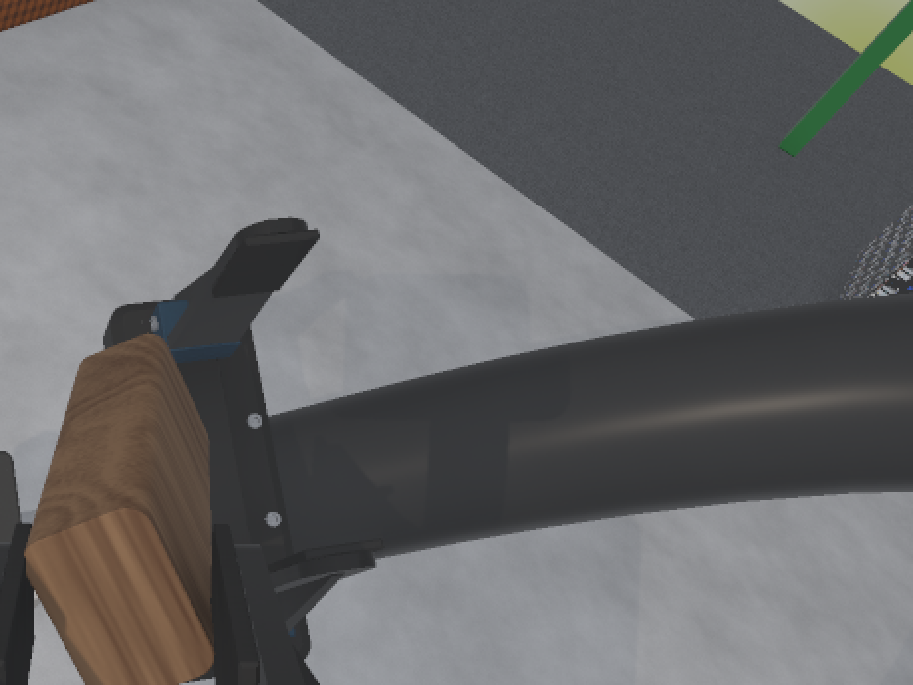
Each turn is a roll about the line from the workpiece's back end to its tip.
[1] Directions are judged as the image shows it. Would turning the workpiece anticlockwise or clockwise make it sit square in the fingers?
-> clockwise

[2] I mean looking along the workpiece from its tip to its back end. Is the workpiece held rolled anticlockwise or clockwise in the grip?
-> clockwise

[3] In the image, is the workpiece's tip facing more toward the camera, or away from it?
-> away
